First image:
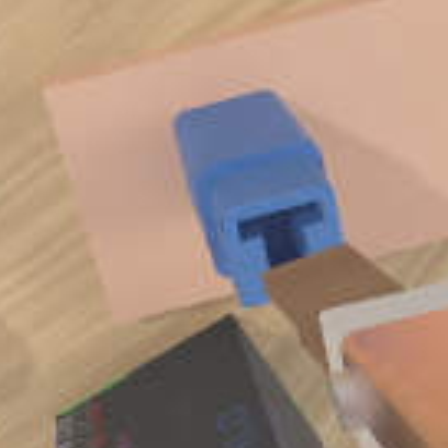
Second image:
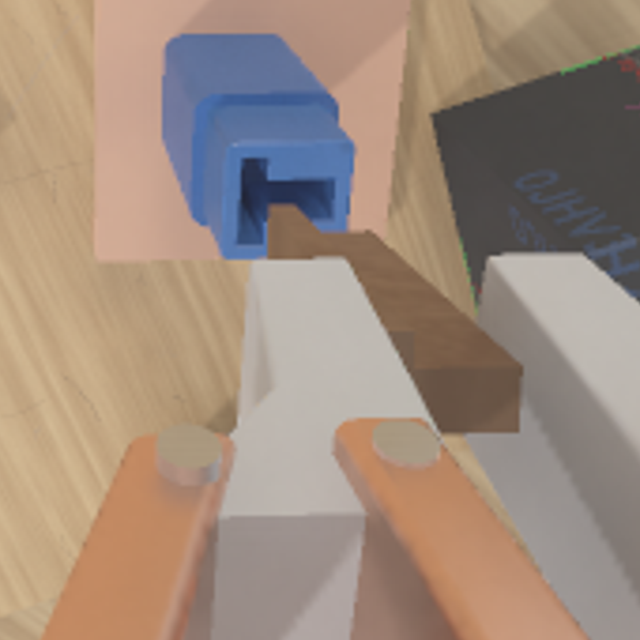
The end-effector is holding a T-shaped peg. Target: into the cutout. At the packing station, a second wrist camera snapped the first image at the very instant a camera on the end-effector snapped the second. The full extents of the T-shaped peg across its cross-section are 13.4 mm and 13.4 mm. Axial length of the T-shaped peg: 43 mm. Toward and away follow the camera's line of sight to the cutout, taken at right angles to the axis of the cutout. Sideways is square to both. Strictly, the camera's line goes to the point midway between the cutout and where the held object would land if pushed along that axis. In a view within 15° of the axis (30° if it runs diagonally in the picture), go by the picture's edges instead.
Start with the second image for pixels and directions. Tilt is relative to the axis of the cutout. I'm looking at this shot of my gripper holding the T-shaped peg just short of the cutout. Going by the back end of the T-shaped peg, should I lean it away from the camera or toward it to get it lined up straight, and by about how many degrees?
Away from the camera, 9°
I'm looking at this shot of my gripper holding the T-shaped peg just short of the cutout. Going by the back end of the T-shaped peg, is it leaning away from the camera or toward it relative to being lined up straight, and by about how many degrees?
Toward the camera, 9°
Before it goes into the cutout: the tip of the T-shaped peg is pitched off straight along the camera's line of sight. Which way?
Away from the lens
